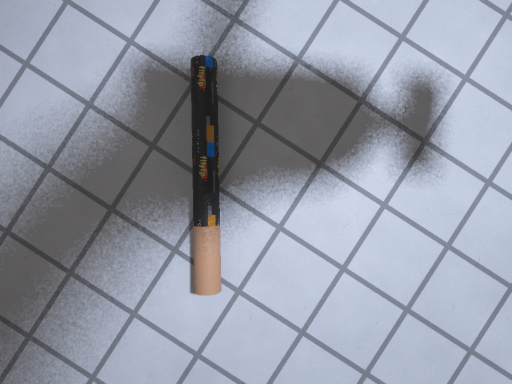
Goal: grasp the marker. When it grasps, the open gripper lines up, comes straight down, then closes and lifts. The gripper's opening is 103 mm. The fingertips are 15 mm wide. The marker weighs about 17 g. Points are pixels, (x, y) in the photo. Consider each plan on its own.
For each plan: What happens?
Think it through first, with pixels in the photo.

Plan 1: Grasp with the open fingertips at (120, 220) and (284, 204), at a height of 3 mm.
Way in: clear.
The fingers overlap it by 13 mm from their tips.
Width at the pads: 17 mm
Once gripped, the pads press on it head-on.
Weight: about 17 g
Center of mass: (205, 176), 22 mm horizontally from the middle of where it's gripped
The pads can hold that.
Answer: It's held firmly, and lifts cleanly.

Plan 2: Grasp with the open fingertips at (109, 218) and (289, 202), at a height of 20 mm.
Way in: clear.
Between the pads: nothing. They close 4 mm short of it.
Answer: The fingers miss it, and close on air.

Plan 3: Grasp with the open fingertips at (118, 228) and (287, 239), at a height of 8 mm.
Way in: clear.
The fingers overlap it by 8 mm from their tips.
Width at the pads: 16 mm
Once gripped, the pads press on it about 5° from head-on.
Weight: about 17 g
Center of mass: (205, 176), 33 mm horizontally from the middle of where it's gripped
The pads can hold that.
Answer: It's held firmly, and lifts cleanly.
